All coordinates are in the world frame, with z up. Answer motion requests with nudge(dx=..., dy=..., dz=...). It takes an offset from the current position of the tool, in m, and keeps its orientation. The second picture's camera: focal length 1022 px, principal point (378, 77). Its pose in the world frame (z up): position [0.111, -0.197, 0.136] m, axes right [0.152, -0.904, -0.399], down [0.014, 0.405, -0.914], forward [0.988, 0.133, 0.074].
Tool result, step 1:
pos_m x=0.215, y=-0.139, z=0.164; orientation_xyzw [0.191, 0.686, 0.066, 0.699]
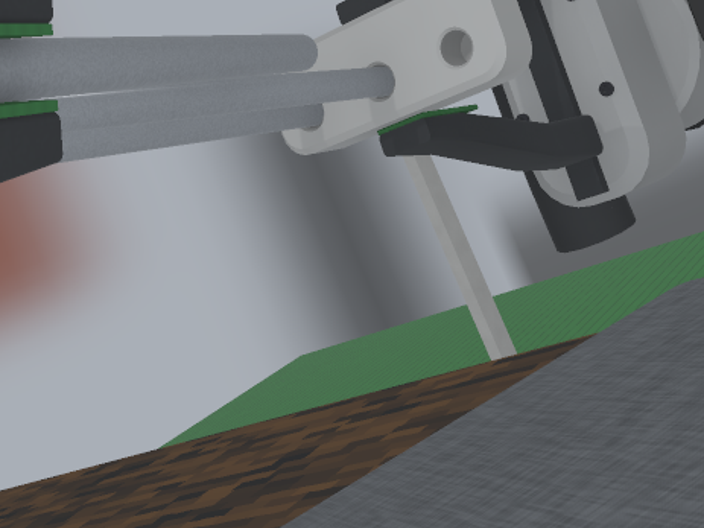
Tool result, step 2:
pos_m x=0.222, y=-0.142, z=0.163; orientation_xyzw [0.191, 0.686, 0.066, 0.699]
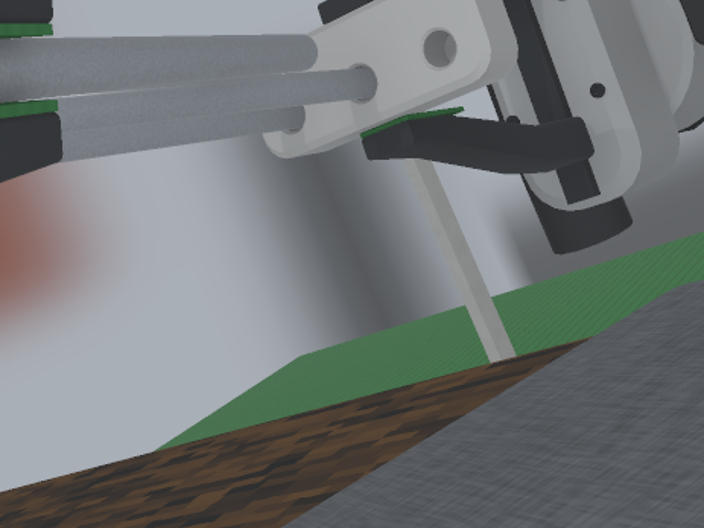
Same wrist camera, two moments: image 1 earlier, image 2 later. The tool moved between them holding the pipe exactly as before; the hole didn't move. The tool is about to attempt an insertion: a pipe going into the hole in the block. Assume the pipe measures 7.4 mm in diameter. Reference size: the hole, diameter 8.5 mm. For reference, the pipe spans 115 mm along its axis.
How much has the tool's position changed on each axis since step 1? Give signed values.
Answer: x=0.007, y=-0.003, z=-0.001
